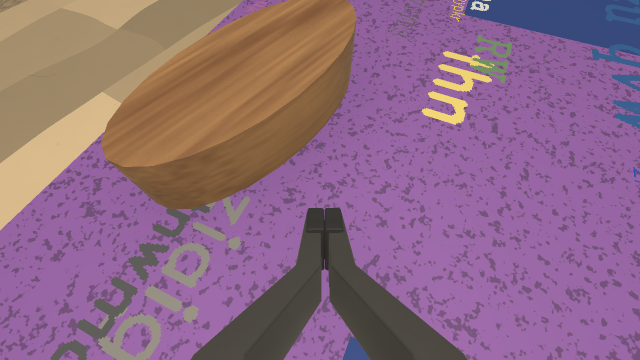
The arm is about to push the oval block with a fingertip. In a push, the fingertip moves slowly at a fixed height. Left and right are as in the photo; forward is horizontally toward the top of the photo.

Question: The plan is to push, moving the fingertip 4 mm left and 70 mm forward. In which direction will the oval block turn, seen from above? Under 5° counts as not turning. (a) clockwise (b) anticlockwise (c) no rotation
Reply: b

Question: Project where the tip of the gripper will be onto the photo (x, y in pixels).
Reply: (316, 95)

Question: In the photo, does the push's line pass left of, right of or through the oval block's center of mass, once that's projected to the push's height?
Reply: Right of it
